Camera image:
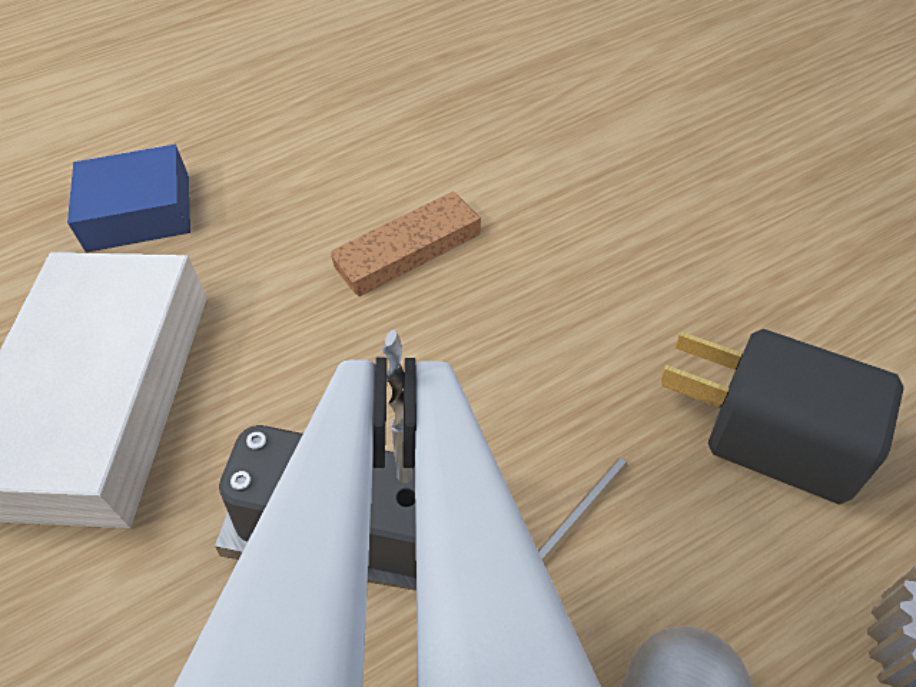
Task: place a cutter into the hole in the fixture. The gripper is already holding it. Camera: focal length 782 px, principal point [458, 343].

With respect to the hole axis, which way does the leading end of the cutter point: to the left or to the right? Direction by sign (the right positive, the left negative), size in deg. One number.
4

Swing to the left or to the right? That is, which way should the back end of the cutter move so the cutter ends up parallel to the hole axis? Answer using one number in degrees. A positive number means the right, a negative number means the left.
4
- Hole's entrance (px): [406, 497]
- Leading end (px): [405, 476]
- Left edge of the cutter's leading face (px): [397, 476]
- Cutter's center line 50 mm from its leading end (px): [392, 353]
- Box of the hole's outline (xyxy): [396, 488, 416, 506]
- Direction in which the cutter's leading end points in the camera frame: [-0.01, 0.58, 0.82]
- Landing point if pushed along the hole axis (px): [404, 496]
